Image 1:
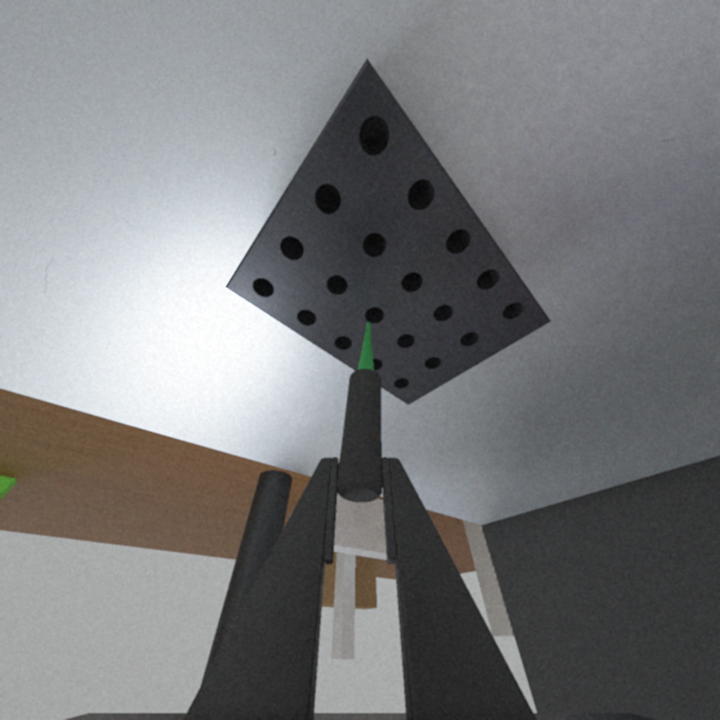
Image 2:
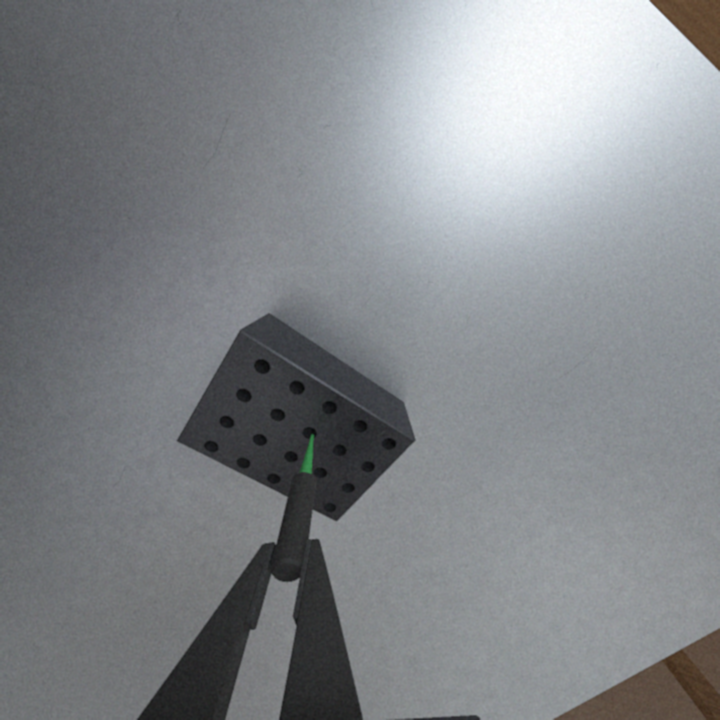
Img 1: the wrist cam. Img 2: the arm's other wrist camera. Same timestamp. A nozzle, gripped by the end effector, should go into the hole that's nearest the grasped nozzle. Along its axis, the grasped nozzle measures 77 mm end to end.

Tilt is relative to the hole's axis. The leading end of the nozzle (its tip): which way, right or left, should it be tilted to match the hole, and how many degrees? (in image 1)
Left, 3°
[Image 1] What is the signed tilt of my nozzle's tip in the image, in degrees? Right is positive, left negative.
3°
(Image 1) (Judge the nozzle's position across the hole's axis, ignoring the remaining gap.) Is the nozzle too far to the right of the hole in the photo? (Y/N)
N
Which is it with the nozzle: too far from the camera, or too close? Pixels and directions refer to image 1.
Too far from the camera, 1.0 mm.
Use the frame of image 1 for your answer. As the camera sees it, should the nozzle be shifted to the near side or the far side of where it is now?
the near side
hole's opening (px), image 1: (374, 315)
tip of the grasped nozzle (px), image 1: (368, 323)
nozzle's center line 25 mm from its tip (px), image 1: (366, 359)
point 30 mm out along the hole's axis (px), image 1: (377, 357)
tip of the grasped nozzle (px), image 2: (312, 435)
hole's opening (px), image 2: (309, 433)
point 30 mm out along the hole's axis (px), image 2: (299, 468)
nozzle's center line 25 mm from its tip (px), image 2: (307, 464)
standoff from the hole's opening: 4.5 mm
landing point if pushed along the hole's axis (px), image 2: (313, 431)
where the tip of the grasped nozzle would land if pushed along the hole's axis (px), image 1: (368, 317)
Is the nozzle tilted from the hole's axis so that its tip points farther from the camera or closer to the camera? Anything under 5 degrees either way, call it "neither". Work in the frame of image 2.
neither
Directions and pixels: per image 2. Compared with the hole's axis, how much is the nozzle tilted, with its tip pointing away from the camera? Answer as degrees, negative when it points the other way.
1
